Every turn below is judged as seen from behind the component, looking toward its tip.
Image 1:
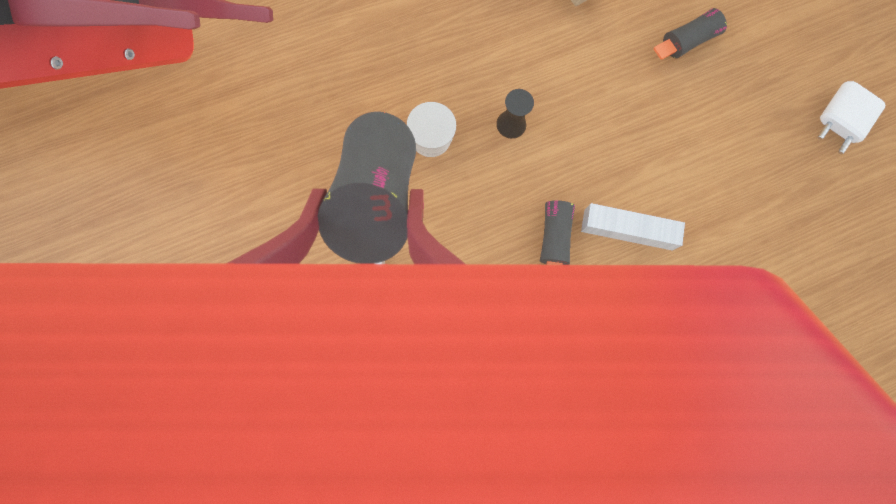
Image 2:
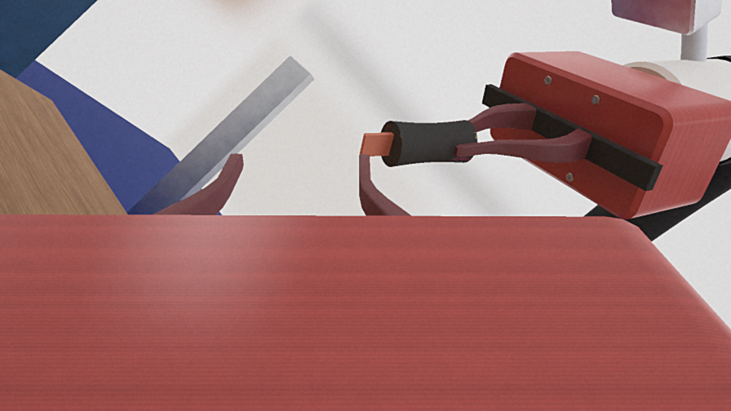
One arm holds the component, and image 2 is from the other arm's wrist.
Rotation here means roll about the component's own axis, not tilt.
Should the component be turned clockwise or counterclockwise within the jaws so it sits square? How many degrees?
clockwise, 6 degrees
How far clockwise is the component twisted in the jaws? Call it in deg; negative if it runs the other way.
-6
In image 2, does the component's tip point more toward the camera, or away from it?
toward
